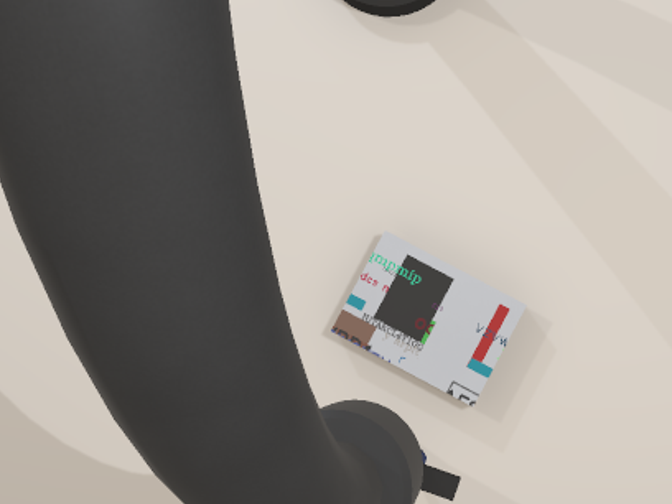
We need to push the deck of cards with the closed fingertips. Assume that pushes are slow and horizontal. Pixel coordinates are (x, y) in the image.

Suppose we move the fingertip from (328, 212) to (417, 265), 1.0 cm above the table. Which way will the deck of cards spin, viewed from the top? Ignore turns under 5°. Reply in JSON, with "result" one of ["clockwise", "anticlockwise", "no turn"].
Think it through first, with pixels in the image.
In the image, it goes mostly right.
The center of mass is at (429, 318).
The push's line passes above the center of mass.
Pushing right, above the center of mass, turns it clockwise.
Answer: {"result": "clockwise"}
